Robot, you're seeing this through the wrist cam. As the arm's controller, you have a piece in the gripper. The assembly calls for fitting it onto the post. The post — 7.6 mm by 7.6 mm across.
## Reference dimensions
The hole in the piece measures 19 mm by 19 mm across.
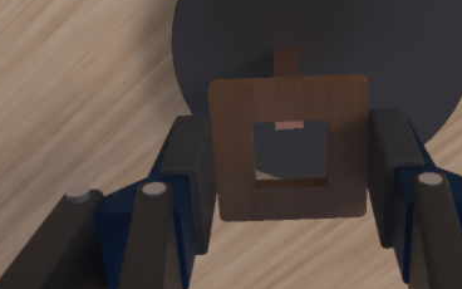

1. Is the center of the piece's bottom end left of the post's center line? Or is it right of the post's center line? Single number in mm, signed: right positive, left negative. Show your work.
Leading end at (290, 146), post at (288, 116)
Gap along the axis ≈ 9.5 mm
Pushed straight on, it lands at (290, 130)
Its miss has a component of 0.9 px right
Scale that way ≈ 3.69 px/mm
Offset = 0.9 / 3.69 = 0.2 mm
So: 0.2

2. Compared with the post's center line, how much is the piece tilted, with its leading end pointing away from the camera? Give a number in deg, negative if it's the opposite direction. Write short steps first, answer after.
If it were straight, the piece would be seen about 27° from end-on
It's seen about 27° from end-on
Its back end leans 27 - 27 = 0°
So: 0

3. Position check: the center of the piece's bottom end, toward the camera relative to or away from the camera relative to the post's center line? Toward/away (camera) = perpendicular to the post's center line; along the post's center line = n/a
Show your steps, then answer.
Leading end at (290, 146), post at (288, 116)
Gap along the axis ≈ 9.5 mm
Pushed straight on, it lands at (290, 130)
Its miss has a component of 14.8 px away from the camera
Scale that way ≈ 3.34 px/mm
Offset = 14.8 / 3.34 = 4.4 mm
So: away

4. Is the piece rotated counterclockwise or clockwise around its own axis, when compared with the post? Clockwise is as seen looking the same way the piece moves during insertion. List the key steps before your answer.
Across its leading end, its midline runs from (215, 149) to (365, 144)
Matched to the post, that would run from (215, 153) to (365, 140)
So it's rolled about 3° clockwise
So: clockwise

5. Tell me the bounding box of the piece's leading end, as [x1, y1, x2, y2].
[208, 73, 367, 213]

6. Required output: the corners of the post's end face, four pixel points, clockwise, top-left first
(273, 104), (301, 101), (303, 127), (275, 129)

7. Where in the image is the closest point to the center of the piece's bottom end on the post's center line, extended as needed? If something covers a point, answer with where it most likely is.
(289, 131)
